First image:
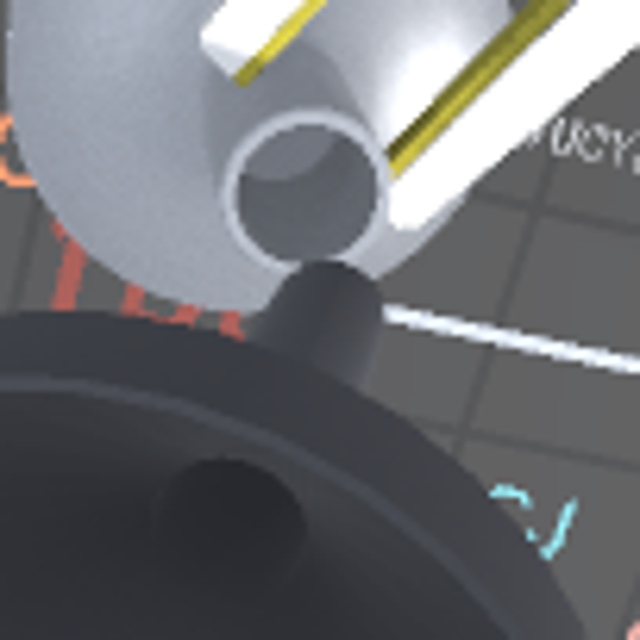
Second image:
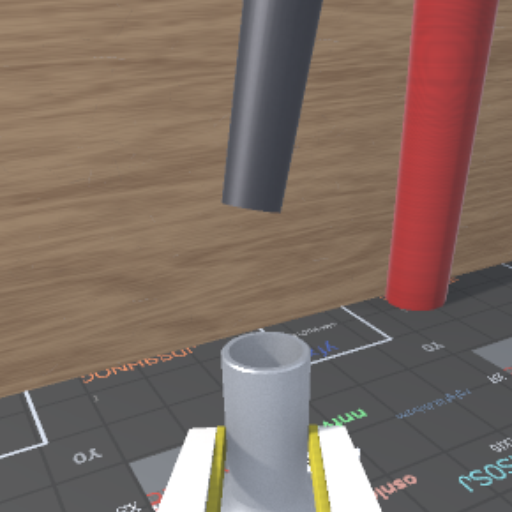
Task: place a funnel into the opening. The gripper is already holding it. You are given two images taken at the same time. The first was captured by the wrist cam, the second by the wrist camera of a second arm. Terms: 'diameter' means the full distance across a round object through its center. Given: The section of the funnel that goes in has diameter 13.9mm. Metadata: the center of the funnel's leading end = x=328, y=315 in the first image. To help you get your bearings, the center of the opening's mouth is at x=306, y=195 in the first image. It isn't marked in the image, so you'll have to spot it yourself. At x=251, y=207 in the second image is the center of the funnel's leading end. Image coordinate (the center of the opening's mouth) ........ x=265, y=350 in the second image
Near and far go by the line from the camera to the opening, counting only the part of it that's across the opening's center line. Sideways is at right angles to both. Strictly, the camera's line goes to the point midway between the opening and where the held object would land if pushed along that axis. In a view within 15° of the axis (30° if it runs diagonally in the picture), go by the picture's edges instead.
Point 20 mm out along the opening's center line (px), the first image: x=327, y=250
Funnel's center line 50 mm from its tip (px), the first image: x=226, y=534
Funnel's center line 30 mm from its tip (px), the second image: x=280, y=17
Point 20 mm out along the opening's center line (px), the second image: x=264, y=254
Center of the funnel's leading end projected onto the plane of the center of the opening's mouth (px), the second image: x=254, y=342
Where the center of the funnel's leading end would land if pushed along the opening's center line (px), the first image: x=299, y=233
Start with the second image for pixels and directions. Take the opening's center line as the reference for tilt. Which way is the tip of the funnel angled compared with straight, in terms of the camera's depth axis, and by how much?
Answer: Toward the camera, 11°
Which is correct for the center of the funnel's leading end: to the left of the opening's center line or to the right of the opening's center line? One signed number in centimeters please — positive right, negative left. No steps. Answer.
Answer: -0.23
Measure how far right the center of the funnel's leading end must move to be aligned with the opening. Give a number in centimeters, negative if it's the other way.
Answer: +0.23
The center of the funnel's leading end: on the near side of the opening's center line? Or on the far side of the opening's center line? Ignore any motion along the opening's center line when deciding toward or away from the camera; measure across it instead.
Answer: Far side
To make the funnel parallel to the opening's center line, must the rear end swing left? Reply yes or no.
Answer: Yes
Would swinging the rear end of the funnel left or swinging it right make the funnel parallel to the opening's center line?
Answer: Left
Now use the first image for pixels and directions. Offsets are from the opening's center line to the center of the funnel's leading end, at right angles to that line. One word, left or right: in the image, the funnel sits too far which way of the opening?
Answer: left
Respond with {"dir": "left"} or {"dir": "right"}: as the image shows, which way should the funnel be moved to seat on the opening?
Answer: {"dir": "right"}
